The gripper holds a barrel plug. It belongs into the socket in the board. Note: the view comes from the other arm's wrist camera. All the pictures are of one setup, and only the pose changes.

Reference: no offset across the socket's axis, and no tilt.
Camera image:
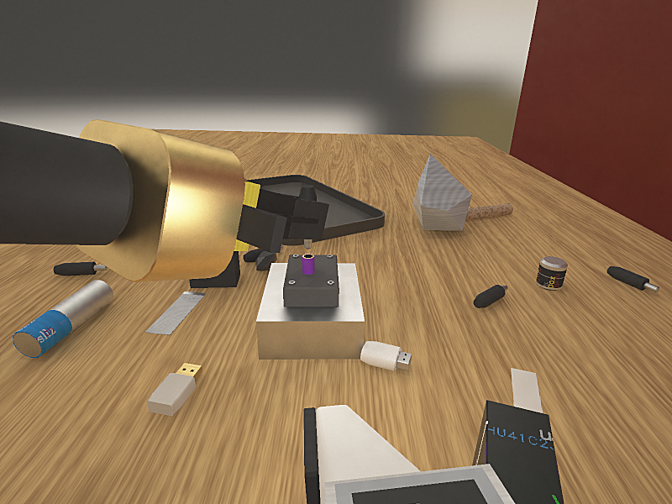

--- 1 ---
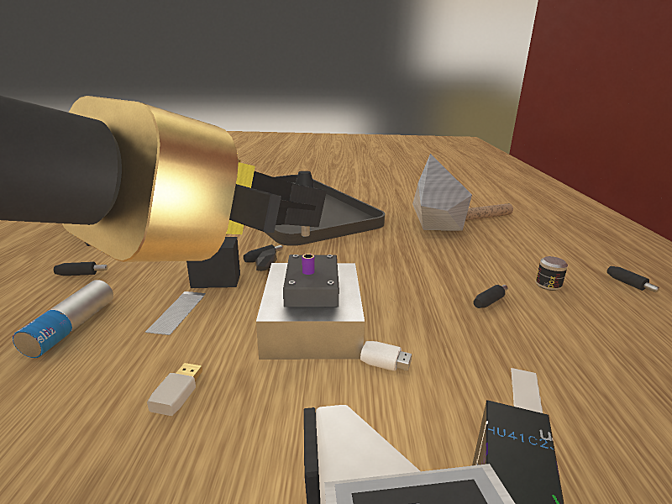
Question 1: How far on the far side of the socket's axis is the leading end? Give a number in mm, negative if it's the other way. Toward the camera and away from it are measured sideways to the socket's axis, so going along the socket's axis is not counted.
-1.8

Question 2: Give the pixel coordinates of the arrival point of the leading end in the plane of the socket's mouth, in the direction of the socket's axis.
[305, 257]

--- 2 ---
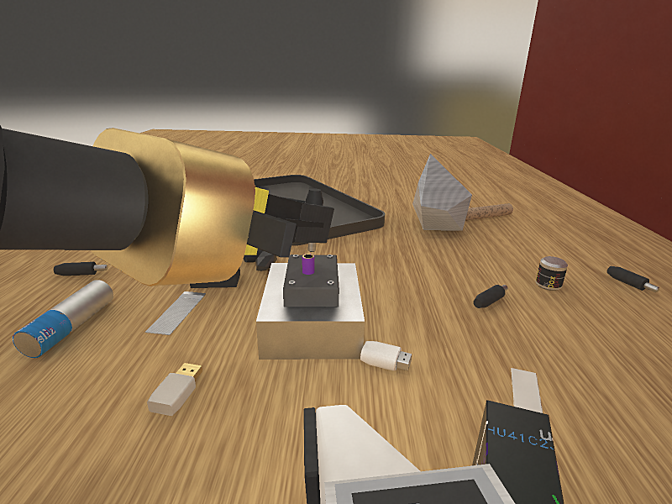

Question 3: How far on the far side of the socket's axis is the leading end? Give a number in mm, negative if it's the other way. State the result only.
2.8

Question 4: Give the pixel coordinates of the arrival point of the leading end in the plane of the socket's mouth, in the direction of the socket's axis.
[311, 254]

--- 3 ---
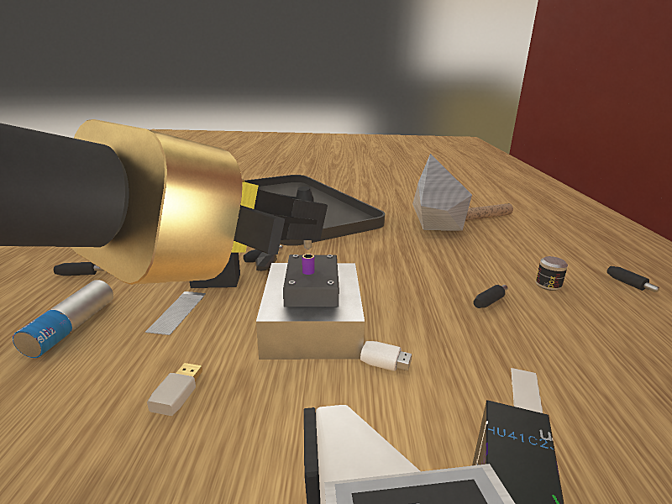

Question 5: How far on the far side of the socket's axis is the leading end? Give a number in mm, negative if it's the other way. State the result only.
-0.1

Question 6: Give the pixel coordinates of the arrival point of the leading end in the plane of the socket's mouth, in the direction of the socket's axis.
[308, 256]

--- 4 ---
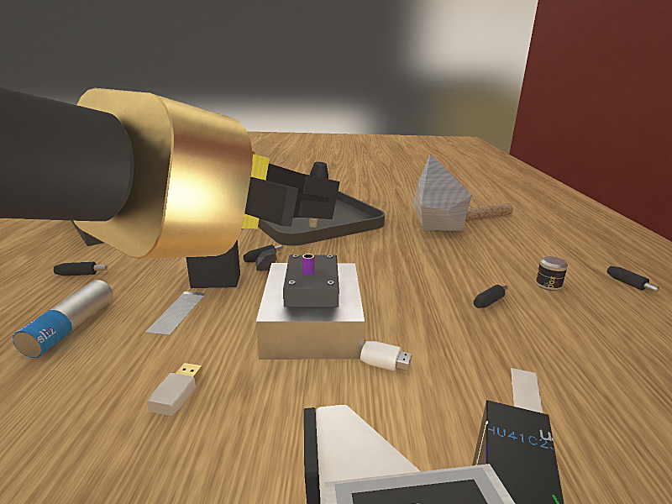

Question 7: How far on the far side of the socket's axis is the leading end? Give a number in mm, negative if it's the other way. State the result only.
-2.6

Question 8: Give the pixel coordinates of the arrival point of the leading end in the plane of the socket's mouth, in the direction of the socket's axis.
[312, 257]

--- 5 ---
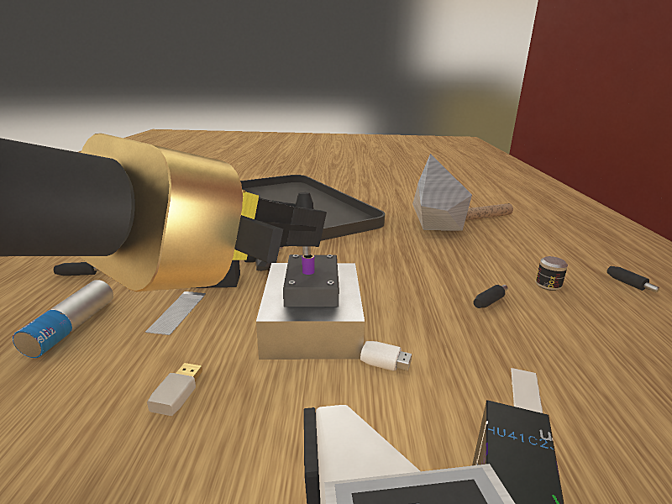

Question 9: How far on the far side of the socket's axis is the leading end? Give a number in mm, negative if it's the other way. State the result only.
0.8

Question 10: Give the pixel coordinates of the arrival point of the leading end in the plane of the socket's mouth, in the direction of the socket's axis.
[307, 255]

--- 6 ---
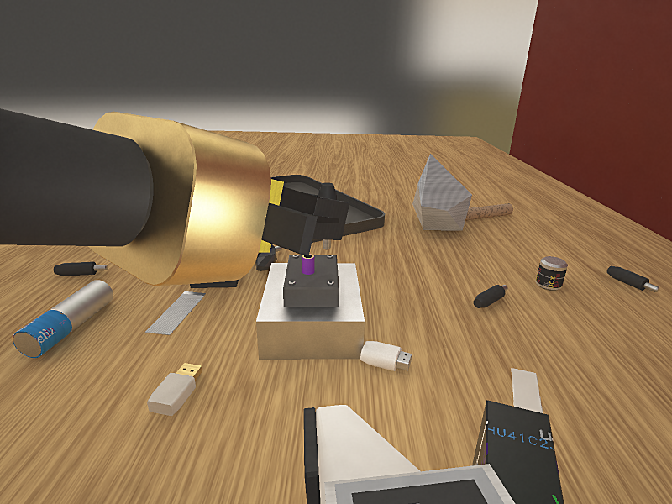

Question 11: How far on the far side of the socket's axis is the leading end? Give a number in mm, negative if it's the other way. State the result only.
-11.2

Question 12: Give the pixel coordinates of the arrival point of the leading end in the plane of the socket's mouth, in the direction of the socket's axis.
[326, 263]
